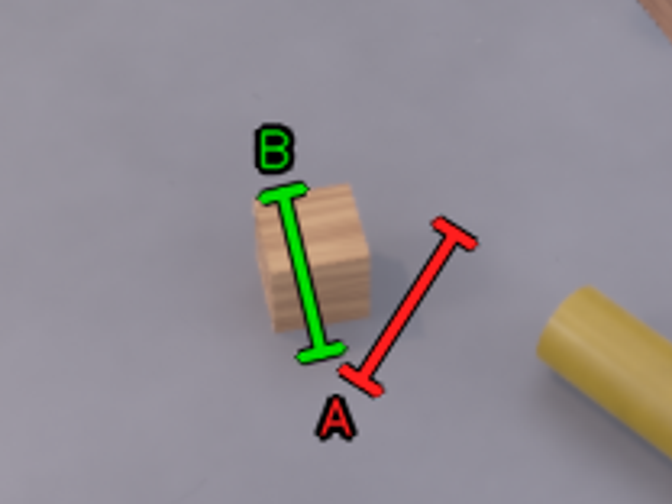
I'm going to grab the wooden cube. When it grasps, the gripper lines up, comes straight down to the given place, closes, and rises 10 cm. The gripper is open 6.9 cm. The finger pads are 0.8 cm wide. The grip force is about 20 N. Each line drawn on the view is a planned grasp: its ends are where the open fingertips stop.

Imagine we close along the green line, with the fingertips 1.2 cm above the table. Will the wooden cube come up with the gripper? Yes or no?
Yes
